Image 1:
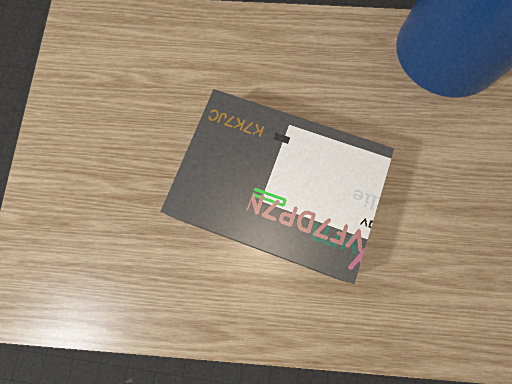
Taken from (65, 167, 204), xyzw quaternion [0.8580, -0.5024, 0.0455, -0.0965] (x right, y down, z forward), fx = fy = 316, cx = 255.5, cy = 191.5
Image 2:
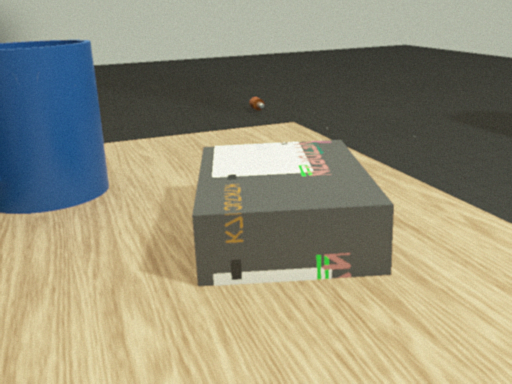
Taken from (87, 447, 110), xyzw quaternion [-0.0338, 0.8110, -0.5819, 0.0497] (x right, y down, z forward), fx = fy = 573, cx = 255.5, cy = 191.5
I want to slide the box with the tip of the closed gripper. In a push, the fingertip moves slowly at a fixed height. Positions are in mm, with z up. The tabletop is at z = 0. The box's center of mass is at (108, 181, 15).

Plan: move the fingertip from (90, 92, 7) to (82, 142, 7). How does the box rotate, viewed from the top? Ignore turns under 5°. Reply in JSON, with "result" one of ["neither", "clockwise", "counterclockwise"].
{"result": "clockwise"}
